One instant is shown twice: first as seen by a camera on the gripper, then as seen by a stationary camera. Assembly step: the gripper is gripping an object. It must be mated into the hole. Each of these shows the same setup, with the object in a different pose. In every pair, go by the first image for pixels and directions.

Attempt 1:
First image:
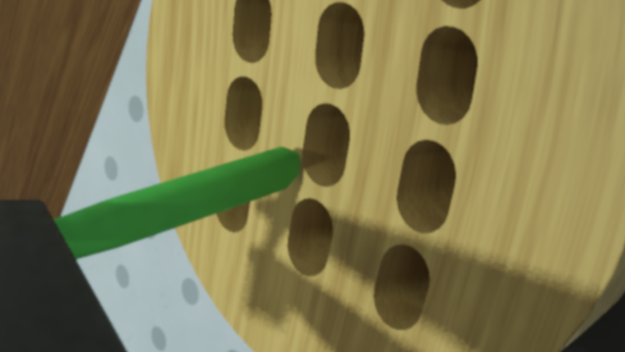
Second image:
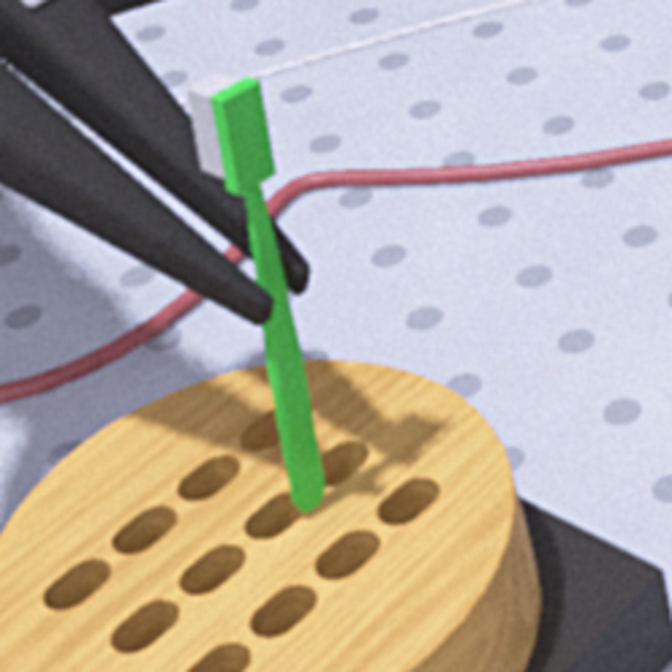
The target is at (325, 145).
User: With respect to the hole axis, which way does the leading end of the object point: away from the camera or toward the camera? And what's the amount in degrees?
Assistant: Toward, 3°
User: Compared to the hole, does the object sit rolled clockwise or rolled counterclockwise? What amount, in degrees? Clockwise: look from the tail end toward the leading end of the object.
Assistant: Counterclockwise, 1°
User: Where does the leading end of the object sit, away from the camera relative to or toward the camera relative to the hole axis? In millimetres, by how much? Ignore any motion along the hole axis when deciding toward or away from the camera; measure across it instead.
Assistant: Away, 8.2 mm
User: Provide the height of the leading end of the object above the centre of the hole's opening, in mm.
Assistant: 1.3 mm

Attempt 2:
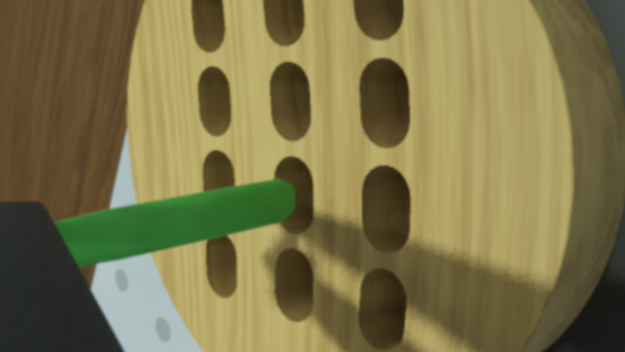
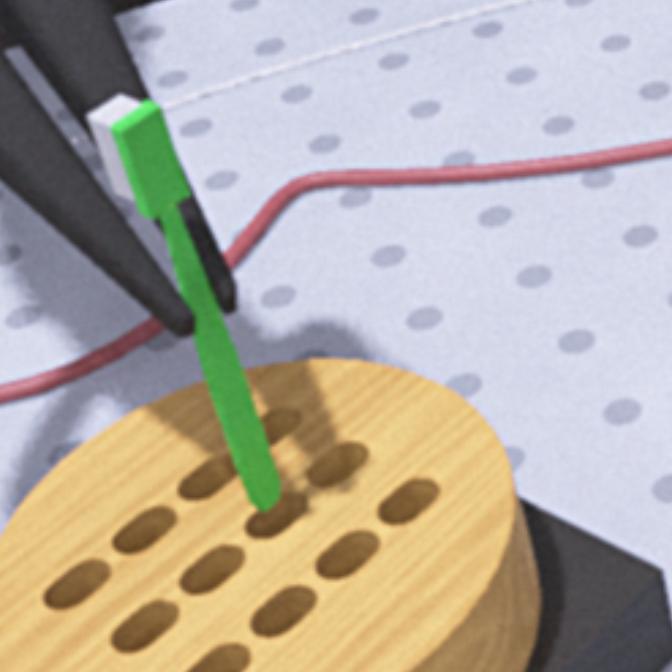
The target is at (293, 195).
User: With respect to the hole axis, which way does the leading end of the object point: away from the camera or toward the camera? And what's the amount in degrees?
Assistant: 0°
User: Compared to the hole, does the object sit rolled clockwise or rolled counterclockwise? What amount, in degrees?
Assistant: 0°
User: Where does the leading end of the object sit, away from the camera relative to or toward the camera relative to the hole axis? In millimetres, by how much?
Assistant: Toward, 1.8 mm
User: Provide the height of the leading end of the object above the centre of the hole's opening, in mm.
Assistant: 3.0 mm

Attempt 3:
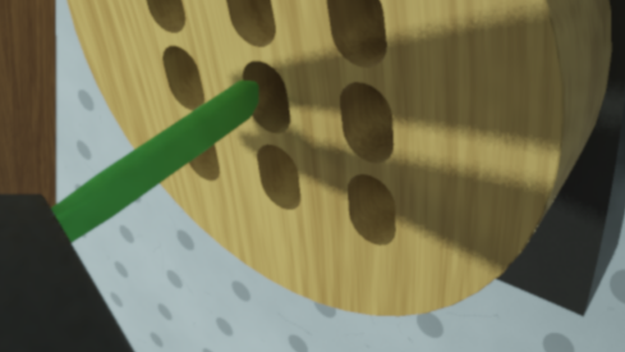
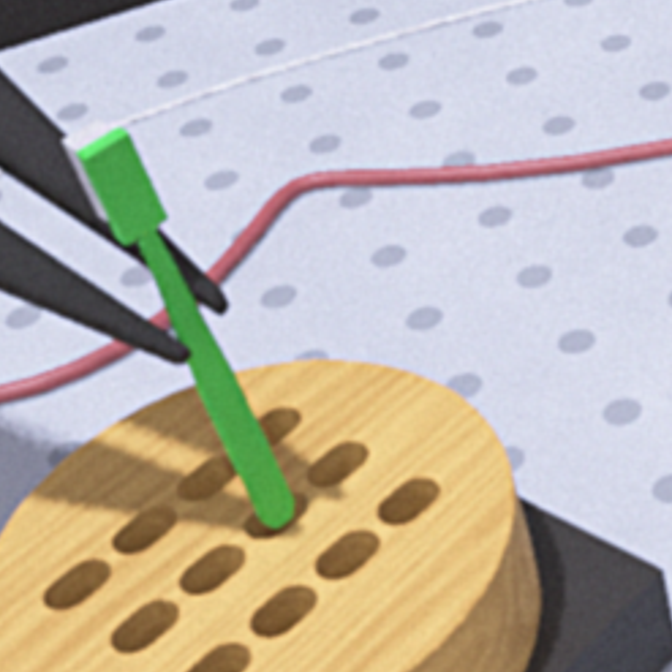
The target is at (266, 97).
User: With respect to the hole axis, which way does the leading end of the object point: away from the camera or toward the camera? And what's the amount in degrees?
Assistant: Away, 5°
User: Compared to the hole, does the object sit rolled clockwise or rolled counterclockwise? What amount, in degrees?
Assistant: Clockwise, 10°
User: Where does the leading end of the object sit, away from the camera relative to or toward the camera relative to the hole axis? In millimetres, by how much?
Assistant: Away, 2.0 mm
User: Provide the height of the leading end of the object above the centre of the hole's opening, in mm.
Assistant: 0.4 mm

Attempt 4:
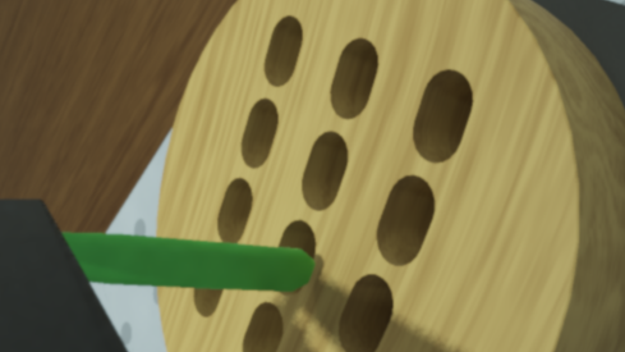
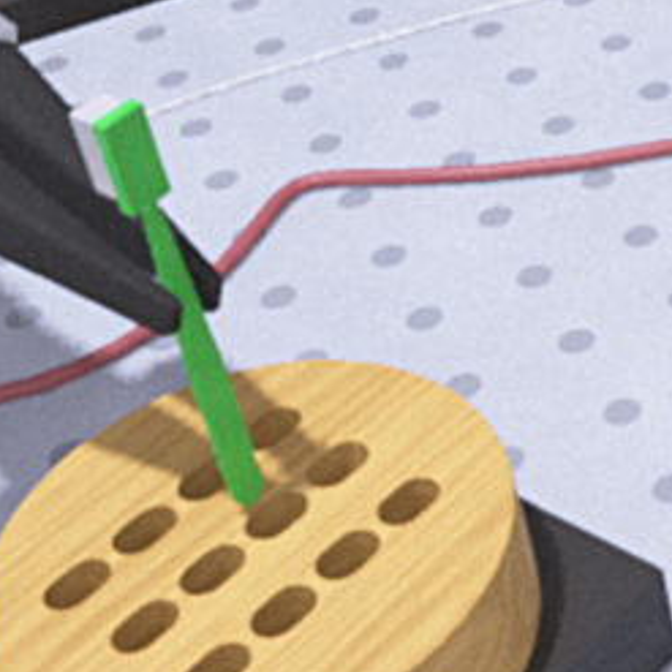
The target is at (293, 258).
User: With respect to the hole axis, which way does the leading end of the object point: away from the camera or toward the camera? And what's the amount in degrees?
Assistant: 0°
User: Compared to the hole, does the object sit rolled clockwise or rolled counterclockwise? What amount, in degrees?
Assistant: Counterclockwise, 1°
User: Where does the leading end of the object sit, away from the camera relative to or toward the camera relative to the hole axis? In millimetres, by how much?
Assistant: Toward, 7.5 mm
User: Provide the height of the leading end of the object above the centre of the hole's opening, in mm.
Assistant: 2.1 mm

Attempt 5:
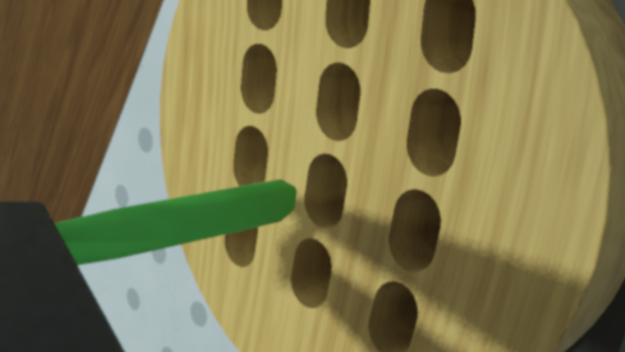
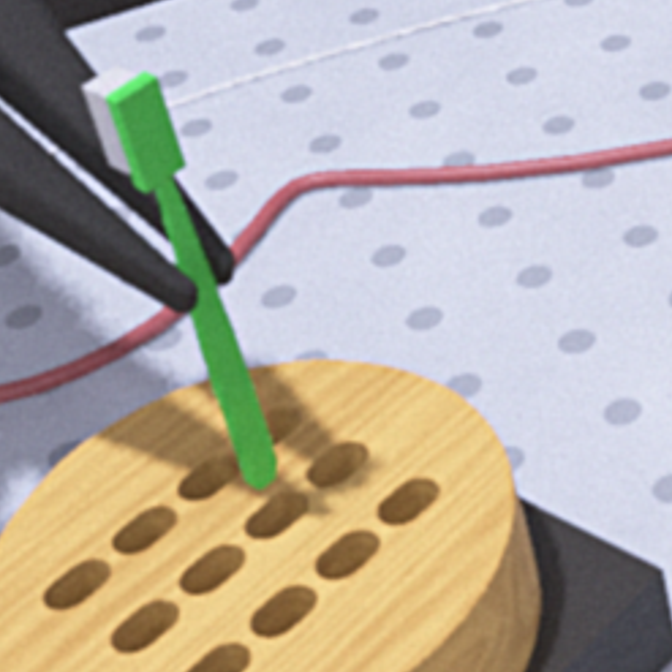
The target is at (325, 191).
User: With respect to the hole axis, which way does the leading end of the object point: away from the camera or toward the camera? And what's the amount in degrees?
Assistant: 0°
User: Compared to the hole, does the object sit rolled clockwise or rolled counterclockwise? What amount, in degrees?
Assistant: 0°
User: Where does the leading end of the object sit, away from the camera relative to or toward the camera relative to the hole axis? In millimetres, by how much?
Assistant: 0.0 mm
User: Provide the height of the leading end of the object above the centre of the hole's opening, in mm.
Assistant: 11.5 mm
